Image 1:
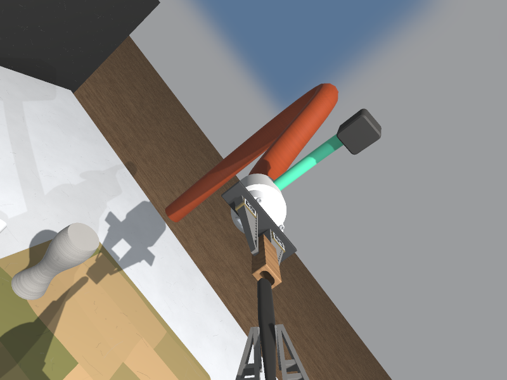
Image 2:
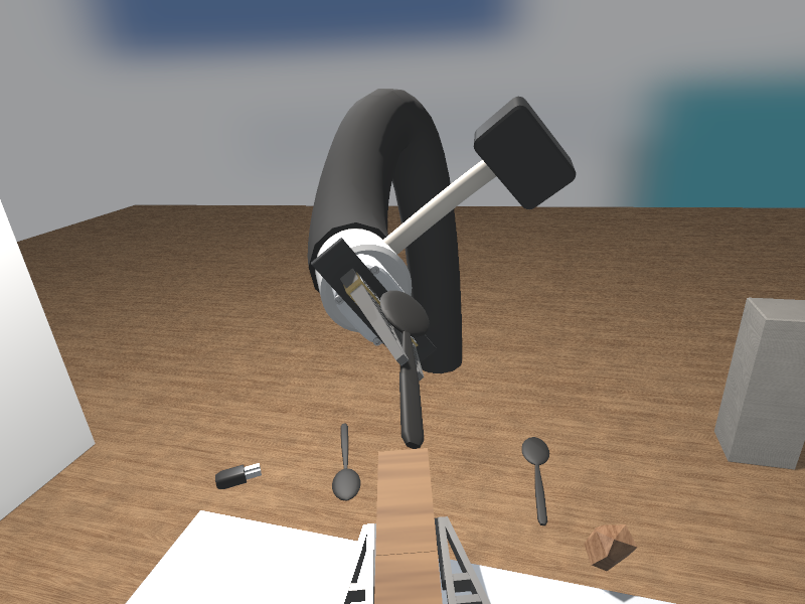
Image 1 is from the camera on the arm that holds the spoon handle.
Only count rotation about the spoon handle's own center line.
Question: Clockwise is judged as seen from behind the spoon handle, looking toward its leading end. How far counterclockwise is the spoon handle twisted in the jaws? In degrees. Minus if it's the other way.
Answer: -26
